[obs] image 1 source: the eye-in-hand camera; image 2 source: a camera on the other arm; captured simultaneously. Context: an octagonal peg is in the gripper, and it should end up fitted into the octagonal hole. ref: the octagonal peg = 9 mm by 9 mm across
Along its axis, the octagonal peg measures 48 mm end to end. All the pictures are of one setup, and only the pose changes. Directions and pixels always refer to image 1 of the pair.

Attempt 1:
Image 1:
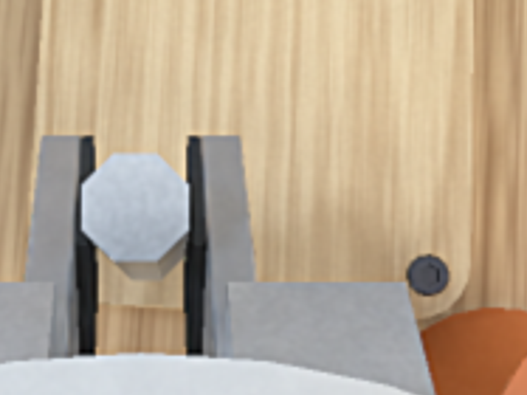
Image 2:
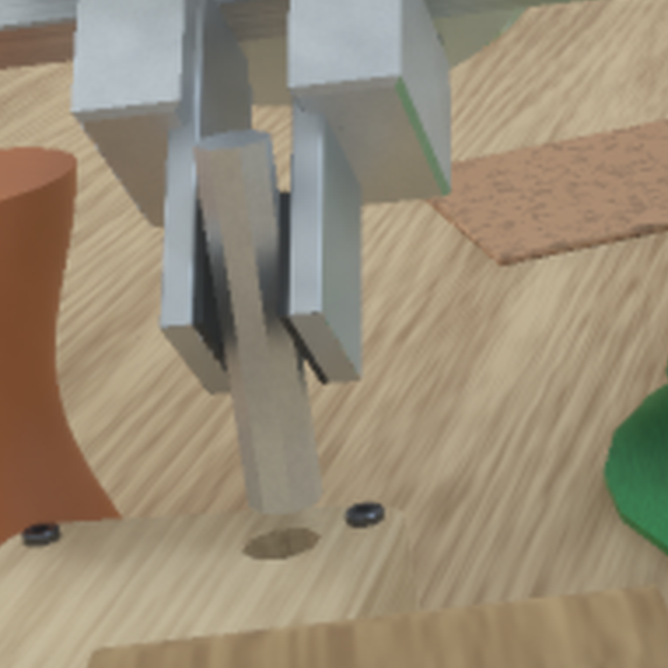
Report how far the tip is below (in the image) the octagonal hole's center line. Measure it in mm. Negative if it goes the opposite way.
4.2
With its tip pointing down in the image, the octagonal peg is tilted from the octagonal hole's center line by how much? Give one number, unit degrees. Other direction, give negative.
0
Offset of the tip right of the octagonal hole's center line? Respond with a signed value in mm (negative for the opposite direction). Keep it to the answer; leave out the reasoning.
-0.5
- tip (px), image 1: [146, 242]
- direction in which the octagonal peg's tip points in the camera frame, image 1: [0.02, 0.16, 0.99]

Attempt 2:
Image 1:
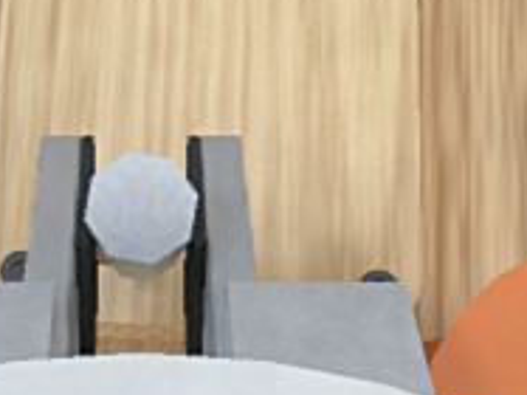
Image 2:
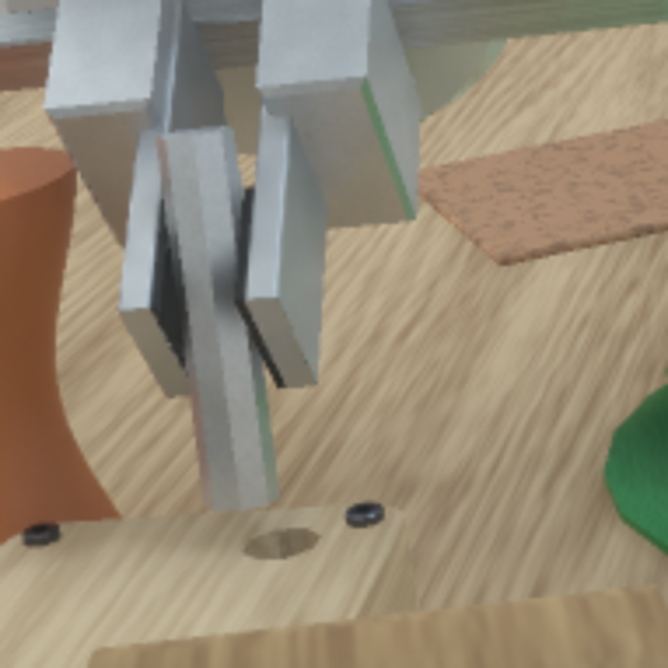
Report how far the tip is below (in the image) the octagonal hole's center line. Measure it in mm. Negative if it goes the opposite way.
2.9
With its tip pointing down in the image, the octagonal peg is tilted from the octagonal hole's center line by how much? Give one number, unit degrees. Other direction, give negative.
-8
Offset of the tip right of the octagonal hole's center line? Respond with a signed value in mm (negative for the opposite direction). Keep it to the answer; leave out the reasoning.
4.9
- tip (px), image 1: [141, 242]
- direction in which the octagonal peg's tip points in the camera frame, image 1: [0.00, 0.16, 0.99]

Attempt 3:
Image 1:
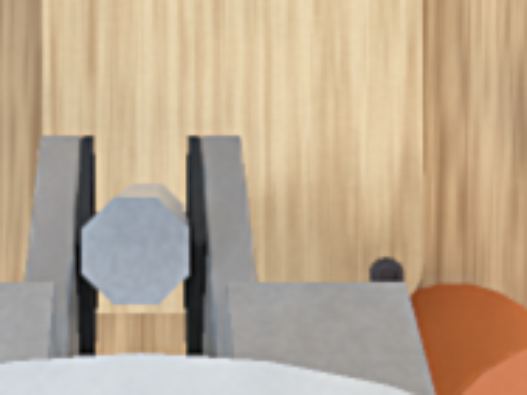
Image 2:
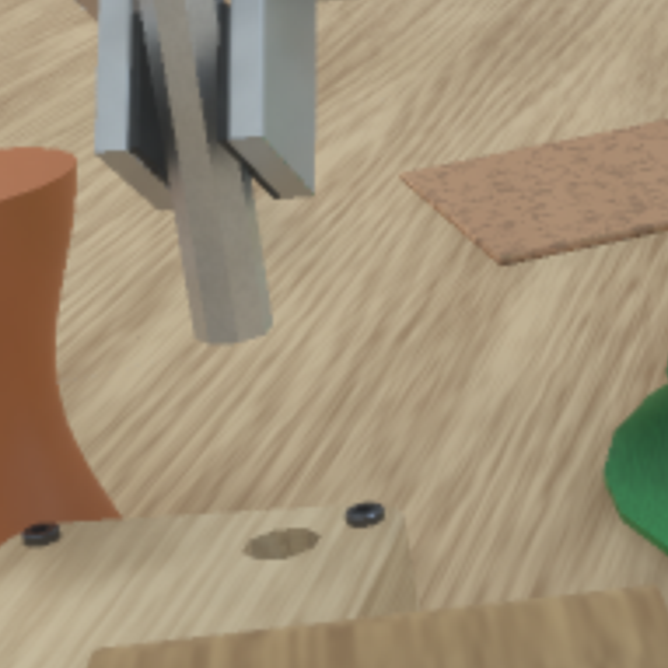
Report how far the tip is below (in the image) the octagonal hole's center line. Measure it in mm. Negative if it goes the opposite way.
-3.7
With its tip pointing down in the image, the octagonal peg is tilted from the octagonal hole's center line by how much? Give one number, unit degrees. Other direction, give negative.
1
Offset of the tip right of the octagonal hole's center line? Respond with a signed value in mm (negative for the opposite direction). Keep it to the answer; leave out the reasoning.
-0.1
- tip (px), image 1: [147, 220]
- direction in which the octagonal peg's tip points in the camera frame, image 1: [0.03, 0.03, 1.00]

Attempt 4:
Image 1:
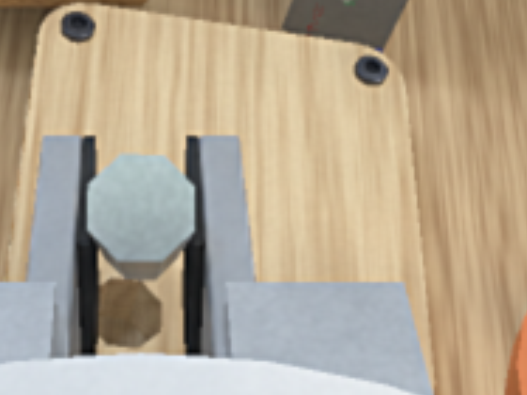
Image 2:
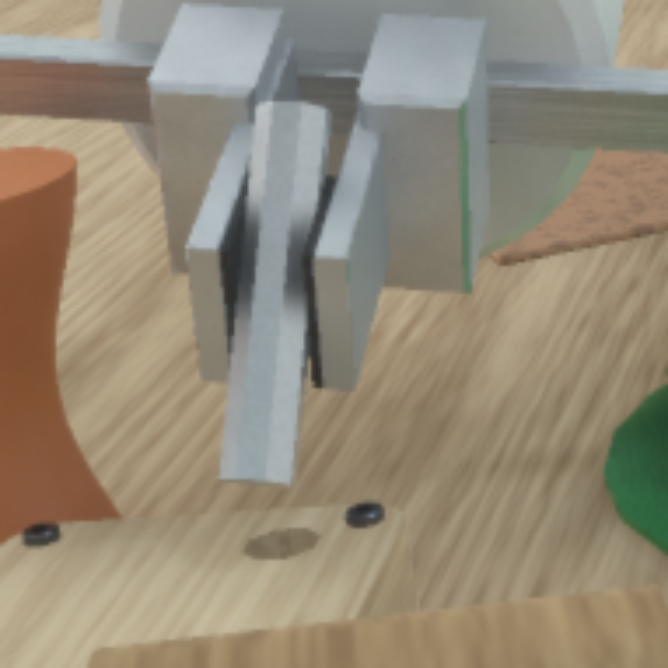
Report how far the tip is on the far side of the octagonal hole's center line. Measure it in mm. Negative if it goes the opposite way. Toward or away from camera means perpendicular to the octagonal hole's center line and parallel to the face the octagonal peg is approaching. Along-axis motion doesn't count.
4.2
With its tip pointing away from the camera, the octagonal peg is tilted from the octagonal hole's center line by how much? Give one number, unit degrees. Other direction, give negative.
29
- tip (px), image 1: [140, 242]
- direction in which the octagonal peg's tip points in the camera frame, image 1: [0.00, 0.16, 0.99]
